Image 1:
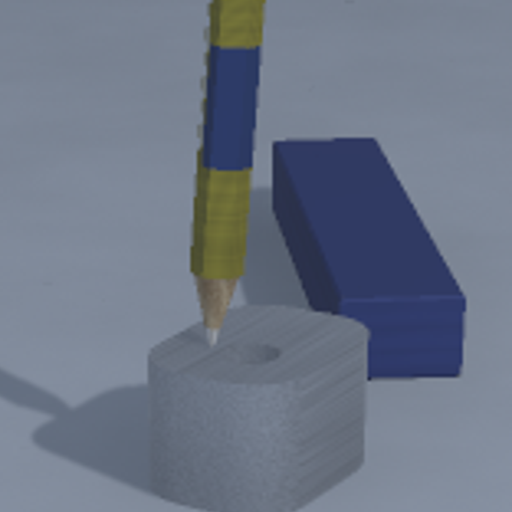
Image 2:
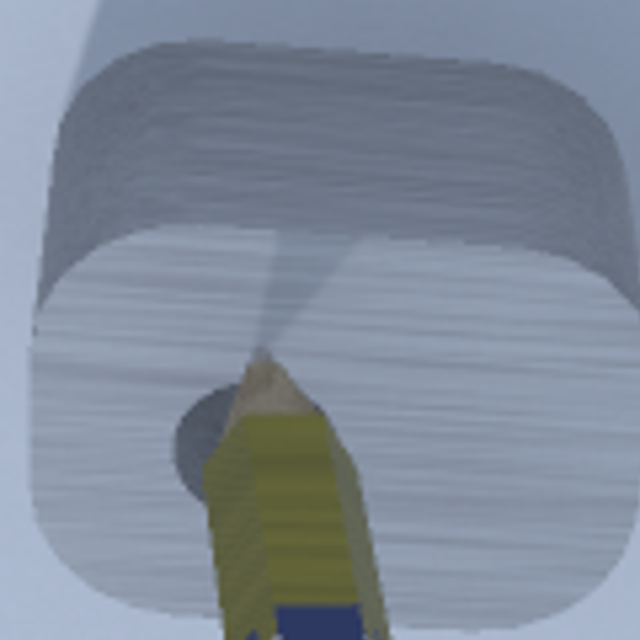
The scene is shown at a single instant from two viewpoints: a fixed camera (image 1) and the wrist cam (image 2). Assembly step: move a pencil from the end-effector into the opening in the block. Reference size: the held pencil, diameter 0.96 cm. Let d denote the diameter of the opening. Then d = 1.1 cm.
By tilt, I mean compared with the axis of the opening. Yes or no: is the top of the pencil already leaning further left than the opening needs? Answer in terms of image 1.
no
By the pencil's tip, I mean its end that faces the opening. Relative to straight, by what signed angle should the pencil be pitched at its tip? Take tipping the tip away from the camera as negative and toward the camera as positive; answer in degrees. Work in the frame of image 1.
-4°
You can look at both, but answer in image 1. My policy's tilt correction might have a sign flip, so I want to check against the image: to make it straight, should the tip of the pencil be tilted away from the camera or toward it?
The tip should be tilted away from the camera.
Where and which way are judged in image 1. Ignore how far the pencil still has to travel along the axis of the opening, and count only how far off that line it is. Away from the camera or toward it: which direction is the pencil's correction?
Toward the camera.
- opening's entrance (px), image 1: (250, 353)
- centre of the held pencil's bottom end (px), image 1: (211, 344)
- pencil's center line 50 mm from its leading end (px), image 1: (232, 53)
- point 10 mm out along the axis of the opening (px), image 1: (250, 298)
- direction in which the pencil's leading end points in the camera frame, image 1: [-0.05, 0.89, 0.45]
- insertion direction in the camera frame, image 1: [0.02, 0.86, 0.51]
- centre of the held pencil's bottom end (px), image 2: (260, 350)
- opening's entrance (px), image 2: (256, 452)
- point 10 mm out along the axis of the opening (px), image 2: (255, 542)
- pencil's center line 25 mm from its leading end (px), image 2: (300, 592)
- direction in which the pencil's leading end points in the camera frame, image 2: [-0.18, -0.66, 0.73]
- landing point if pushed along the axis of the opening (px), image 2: (260, 349)
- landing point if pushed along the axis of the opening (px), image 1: (211, 346)
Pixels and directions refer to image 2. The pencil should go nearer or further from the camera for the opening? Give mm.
Further, 8.0 mm.
